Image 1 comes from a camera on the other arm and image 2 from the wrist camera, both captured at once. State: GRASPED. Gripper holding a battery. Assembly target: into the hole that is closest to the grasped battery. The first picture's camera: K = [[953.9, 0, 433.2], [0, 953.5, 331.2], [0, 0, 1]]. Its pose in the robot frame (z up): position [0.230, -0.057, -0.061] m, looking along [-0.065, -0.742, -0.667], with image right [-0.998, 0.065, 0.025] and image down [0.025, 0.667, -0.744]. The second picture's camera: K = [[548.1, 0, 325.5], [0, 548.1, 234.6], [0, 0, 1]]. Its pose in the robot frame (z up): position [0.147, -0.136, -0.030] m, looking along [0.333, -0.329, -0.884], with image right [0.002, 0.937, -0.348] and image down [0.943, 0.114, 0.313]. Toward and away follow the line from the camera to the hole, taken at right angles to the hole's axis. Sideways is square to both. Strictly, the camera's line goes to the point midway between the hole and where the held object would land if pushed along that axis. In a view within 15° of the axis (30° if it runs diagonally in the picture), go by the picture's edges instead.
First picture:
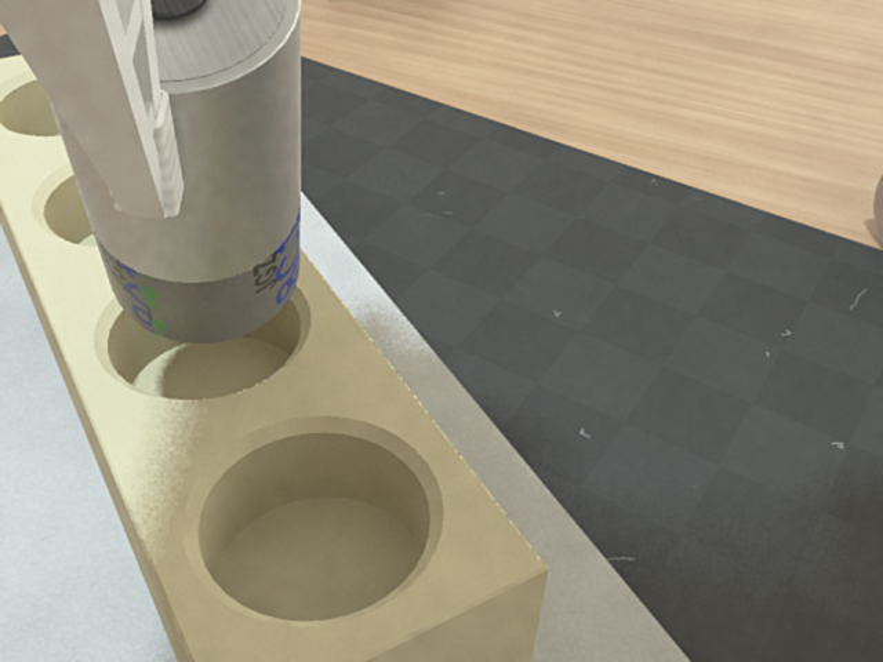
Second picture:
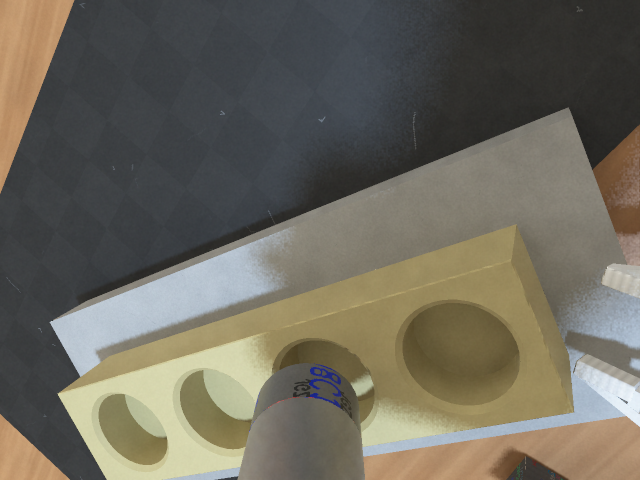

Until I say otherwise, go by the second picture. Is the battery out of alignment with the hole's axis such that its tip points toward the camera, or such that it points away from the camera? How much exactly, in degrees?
Away, 13 degrees

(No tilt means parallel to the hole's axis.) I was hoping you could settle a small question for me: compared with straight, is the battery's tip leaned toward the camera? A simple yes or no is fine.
No

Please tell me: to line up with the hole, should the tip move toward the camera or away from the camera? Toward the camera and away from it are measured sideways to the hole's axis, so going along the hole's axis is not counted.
Away

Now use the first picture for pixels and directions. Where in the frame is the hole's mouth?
[204, 323]

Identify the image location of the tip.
[205, 261]

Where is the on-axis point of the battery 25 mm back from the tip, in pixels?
[191, 173]

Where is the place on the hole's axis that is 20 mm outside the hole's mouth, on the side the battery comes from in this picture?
[188, 236]

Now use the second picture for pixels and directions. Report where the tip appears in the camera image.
[307, 409]

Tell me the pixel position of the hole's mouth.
[323, 389]

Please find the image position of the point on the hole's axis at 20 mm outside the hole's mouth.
[300, 425]

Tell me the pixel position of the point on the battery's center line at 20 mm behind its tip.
[304, 448]

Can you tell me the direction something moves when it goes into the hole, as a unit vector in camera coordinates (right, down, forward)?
[0.35, -0.31, 0.88]

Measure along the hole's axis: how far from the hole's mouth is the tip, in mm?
14.6 mm

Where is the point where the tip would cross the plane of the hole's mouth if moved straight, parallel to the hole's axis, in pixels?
[323, 383]

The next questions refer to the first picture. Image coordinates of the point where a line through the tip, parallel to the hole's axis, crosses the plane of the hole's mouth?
[216, 323]
